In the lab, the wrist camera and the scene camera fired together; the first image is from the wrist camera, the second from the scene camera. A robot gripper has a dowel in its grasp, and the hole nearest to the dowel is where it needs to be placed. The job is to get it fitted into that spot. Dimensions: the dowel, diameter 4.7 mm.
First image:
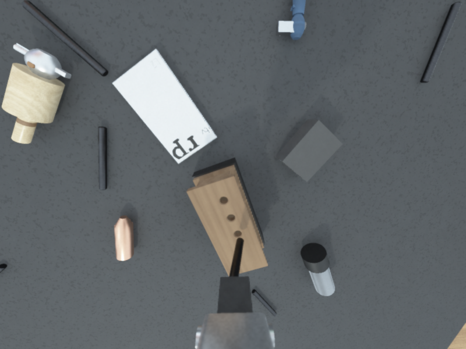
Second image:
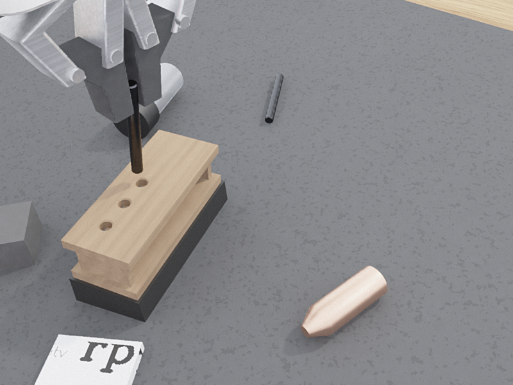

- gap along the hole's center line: 5.7 mm
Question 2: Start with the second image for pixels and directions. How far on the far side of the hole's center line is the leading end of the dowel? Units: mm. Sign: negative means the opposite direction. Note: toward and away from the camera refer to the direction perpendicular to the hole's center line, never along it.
1.1
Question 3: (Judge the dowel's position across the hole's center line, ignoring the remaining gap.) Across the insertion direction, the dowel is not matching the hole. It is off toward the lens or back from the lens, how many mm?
Back from the lens, 1.1 mm.
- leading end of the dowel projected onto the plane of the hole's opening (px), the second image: (139, 180)
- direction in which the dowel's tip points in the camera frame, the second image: [-0.08, 0.65, 0.75]
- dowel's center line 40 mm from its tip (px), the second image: (131, 94)
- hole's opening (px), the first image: (238, 234)
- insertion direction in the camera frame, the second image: [0.03, 0.74, 0.68]
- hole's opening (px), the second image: (141, 182)
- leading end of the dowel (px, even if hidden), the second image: (137, 170)
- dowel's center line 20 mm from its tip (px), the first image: (235, 266)
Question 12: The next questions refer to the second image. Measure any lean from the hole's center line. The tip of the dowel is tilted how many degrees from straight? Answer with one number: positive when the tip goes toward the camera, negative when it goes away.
-8°
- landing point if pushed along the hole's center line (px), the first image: (240, 234)
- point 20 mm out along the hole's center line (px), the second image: (134, 143)
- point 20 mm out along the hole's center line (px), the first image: (238, 258)
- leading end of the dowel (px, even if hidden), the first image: (240, 240)
